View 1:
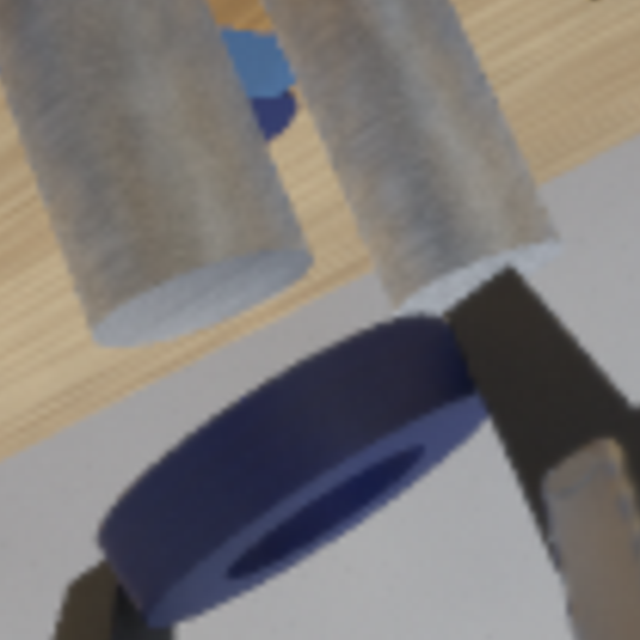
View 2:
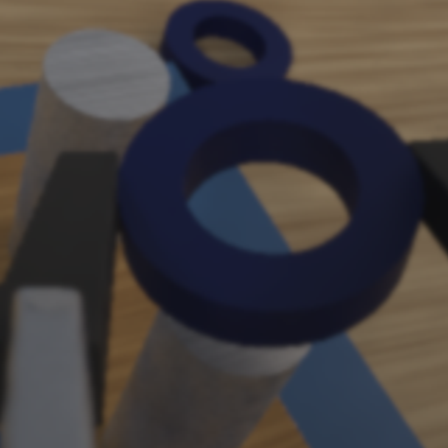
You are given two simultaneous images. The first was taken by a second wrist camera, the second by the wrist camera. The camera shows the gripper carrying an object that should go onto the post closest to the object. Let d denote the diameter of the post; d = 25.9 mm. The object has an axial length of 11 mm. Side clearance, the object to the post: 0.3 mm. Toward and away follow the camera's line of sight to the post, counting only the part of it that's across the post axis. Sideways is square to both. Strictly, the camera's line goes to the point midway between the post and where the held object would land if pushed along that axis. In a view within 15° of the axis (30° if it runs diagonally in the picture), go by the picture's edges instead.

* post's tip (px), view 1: (203,300)
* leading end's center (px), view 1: (272,434)
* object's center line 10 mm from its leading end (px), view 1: (321,507)
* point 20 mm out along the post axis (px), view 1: (268,467)
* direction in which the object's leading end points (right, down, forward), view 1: [-0.54, -0.81, 0.25]
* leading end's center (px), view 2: (266,225)
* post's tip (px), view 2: (242,309)
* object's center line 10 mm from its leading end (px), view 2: (271,186)
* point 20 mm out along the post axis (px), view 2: (278,241)
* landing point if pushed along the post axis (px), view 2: (239,280)
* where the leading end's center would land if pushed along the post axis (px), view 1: (222,306)
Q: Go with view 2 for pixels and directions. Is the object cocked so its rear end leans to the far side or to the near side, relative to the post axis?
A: near side
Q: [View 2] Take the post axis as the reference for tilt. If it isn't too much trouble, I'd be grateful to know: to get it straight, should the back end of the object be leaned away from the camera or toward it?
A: Away
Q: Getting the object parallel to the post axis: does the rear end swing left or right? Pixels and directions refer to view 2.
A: right
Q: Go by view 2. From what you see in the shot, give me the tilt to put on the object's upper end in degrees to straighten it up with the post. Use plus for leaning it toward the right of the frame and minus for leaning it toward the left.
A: 11°
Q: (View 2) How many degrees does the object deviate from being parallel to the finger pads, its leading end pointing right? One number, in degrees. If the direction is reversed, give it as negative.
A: 0
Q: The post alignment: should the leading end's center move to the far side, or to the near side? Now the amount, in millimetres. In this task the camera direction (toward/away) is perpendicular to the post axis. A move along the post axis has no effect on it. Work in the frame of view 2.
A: 5 mm to the near side
